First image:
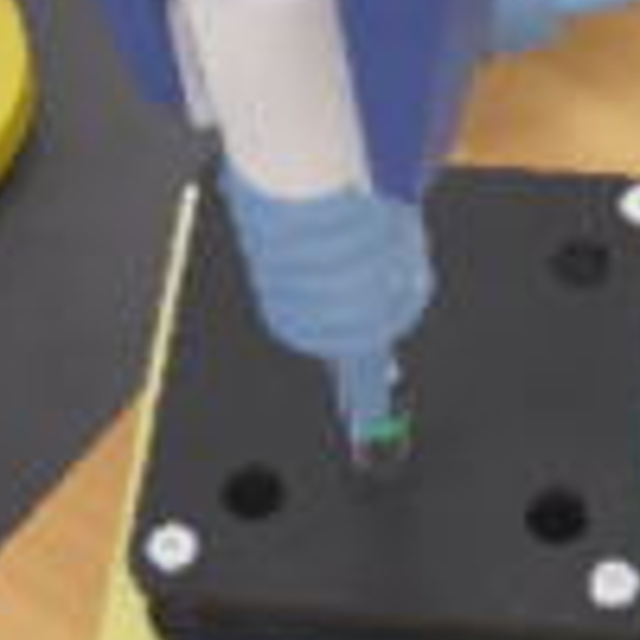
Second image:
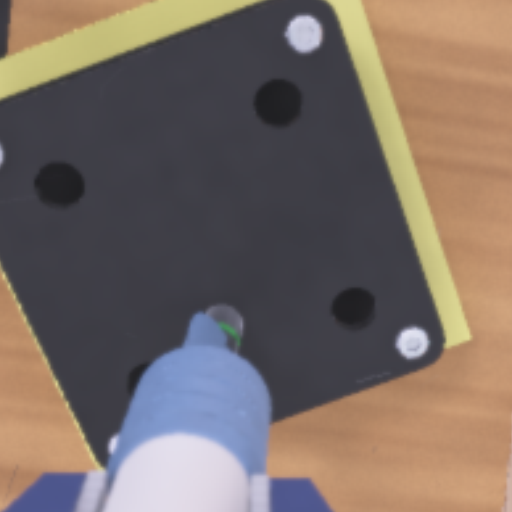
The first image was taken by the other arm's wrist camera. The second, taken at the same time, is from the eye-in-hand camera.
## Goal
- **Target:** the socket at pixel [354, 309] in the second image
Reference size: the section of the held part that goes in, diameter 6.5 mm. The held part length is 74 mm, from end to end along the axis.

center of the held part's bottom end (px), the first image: (385, 457)
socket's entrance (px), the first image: (557, 516)
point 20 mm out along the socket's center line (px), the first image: (561, 419)
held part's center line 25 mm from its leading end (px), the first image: (352, 320)
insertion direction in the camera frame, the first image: [0.02, 0.38, 0.92]
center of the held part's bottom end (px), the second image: (222, 323)
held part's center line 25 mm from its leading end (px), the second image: (206, 390)
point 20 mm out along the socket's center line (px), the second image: (373, 360)
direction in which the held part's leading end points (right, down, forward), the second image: [0.01, -0.30, 0.95]
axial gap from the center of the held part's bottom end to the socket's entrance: 0.4 mm
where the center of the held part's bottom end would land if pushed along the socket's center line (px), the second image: (222, 322)
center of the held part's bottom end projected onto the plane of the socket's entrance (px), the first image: (385, 459)
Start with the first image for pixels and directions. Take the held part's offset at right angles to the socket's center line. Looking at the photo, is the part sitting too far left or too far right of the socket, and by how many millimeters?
Too far left, 19.4 mm
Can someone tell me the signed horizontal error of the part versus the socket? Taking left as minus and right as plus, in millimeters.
-19.4 mm
